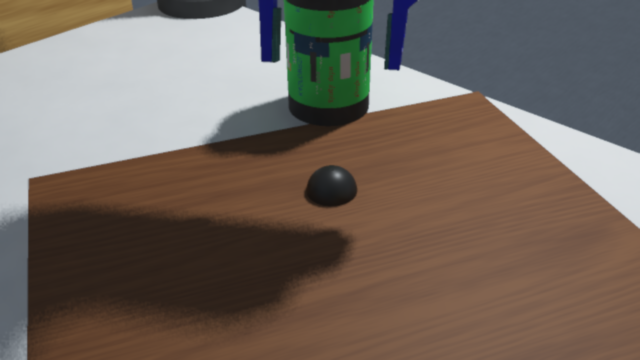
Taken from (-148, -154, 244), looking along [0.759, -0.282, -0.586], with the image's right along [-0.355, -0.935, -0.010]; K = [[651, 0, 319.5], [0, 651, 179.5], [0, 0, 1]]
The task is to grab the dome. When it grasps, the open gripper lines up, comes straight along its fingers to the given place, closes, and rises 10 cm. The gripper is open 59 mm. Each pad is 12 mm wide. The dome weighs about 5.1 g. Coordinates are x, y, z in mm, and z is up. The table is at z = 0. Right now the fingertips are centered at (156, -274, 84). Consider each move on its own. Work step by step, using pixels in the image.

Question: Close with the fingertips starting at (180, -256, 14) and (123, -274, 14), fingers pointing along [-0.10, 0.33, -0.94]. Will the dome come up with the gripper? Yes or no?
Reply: Open fingertips: (291, 156) and (351, 200)
Their height above the table: 14 mm
Way in: clear.
The fingers overlap it by 5 mm from their tips.
They meet a corner or a slope.
That's too steep for friction to hold.
Answer: No

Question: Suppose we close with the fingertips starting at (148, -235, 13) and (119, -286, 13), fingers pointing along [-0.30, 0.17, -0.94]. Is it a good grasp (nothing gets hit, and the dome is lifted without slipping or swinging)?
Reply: Open fingertips: (274, 192) and (374, 201)
Their height above the table: 13 mm
Way in: clear.
Between the pads: nothing. They close 6 mm to the side of it.
Answer: No.
